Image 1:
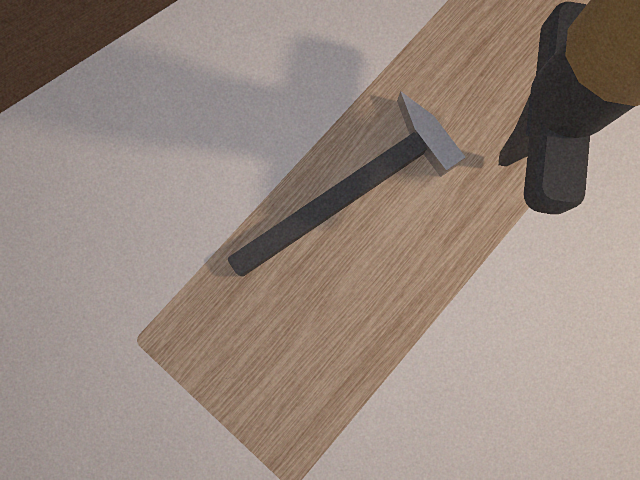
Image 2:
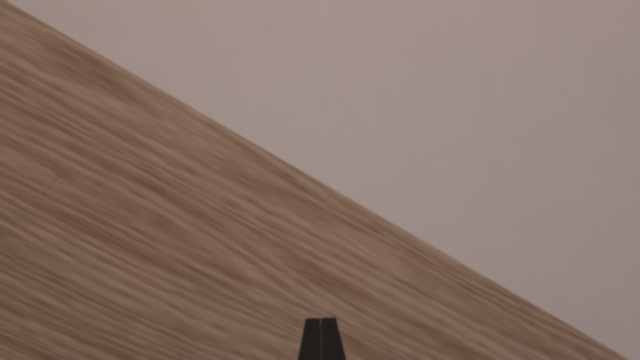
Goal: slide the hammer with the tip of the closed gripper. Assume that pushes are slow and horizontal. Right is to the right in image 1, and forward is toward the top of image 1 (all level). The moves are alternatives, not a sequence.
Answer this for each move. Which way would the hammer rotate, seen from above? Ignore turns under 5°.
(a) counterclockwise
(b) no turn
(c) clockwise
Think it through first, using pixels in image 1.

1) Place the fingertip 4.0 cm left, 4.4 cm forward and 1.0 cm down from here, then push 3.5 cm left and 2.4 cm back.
Center of mass: (416, 147)
Path: (456, 121) to (423, 144)
The line of the push goes through the center of mass.
That leaves almost no lever to turn it.
Answer: b

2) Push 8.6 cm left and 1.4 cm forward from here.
Center of mass: (416, 147)
Path: (502, 160) to (414, 146)
Looking along the push, its line passes 0.1 cm left of the center of mass.
The fingertip meets that side 44° from head-on, so it slides along it, and the force ends up left of the center of mass.
That turns it clockwise.
Answer: c
